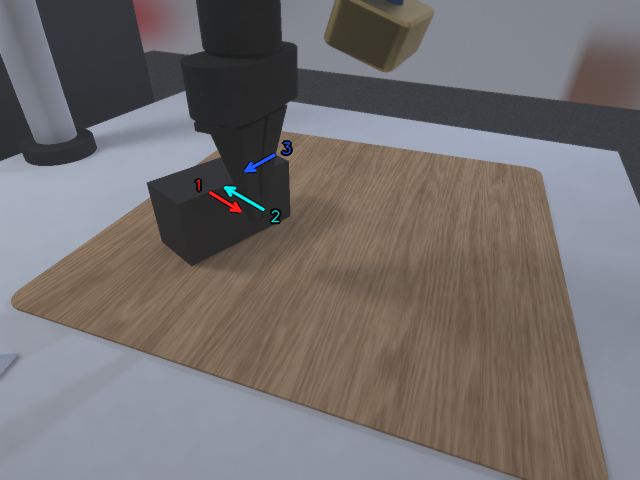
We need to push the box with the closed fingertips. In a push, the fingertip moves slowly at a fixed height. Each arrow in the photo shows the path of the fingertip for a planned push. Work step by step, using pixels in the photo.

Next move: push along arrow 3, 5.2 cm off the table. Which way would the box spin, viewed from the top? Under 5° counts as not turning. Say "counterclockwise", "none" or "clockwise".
Center of mass: [225, 201]
Path: [274, 155] to [246, 170]
The line of the push goes through the center of mass.
That leaves almost no lever to turn it.
Answer: none
